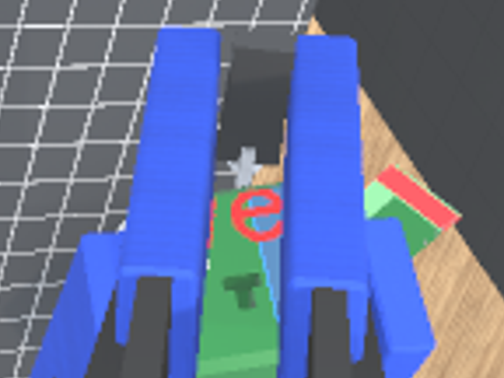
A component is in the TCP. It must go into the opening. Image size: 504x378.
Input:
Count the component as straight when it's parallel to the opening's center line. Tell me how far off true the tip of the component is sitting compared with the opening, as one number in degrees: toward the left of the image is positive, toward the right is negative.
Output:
2°
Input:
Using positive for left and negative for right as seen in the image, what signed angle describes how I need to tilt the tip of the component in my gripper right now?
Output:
-2°
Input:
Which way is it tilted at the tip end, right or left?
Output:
left
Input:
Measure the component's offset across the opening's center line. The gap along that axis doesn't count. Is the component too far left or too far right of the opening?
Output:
left
